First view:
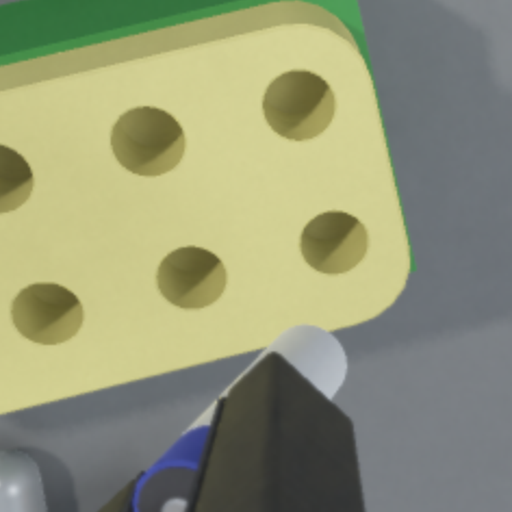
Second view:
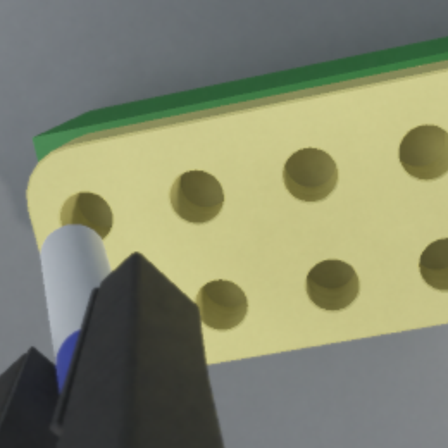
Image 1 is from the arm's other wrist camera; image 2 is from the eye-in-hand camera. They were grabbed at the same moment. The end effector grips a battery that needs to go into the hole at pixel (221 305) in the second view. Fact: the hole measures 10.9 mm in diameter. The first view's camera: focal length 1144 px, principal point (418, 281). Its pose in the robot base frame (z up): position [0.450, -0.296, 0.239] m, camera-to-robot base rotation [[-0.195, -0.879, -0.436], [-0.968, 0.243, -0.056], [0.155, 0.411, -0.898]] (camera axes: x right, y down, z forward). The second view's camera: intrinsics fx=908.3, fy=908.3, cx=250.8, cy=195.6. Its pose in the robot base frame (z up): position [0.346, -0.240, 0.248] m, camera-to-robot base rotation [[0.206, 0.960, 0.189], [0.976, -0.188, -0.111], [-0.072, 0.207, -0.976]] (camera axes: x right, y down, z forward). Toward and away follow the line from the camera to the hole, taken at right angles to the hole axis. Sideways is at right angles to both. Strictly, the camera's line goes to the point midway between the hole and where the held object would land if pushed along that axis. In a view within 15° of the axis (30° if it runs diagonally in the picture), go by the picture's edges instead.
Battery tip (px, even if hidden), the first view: (309, 361)
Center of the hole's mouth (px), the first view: (148, 142)
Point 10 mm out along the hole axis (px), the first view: (144, 164)
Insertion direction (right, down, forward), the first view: [-0.16, -0.41, 0.90]
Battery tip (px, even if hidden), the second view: (72, 252)
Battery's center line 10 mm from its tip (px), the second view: (78, 278)
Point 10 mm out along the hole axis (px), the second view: (215, 322)
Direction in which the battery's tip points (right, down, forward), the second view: [-0.27, -0.35, 0.90]
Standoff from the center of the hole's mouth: 34 mm
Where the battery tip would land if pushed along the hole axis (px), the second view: (117, 207)
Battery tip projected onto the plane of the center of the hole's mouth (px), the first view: (294, 259)
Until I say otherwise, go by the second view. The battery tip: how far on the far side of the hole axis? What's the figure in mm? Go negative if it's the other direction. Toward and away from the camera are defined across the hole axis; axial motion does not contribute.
-7
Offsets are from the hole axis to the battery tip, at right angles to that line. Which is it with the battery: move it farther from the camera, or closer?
Move it farther from the camera, 7 mm.
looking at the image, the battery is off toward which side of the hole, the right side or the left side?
the left side
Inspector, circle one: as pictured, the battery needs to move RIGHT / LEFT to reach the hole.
Right
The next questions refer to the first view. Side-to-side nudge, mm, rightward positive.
-22 mm
